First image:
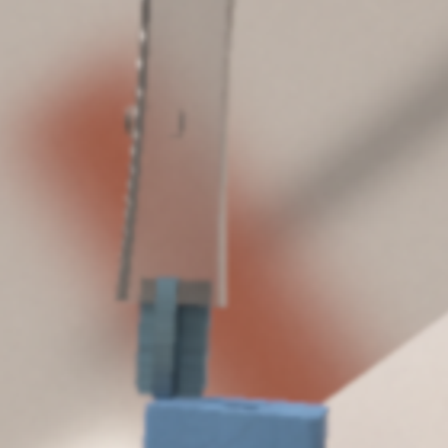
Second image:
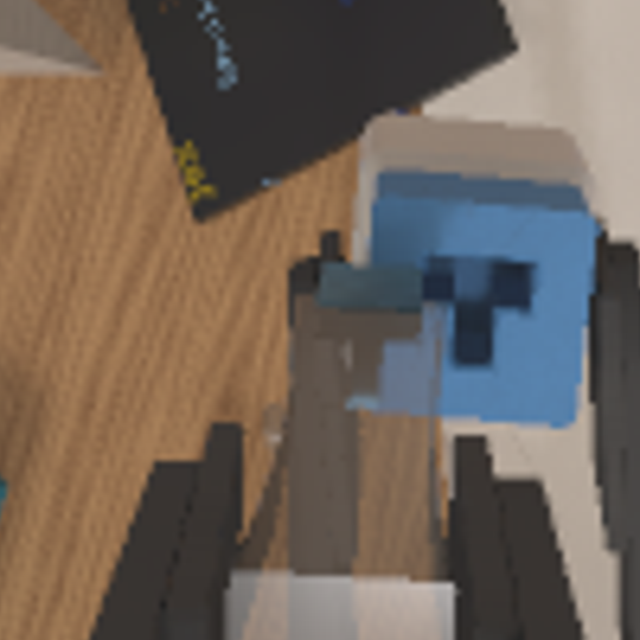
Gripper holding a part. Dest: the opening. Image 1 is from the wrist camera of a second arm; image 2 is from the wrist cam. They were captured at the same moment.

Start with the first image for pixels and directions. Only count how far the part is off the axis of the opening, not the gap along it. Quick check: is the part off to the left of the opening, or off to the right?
It's off to the left.
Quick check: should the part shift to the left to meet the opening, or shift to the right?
It should shift to the right.
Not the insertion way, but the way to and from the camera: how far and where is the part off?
1.3 mm too far from the camera
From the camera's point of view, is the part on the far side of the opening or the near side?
The far side
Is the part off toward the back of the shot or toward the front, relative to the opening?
Toward the back
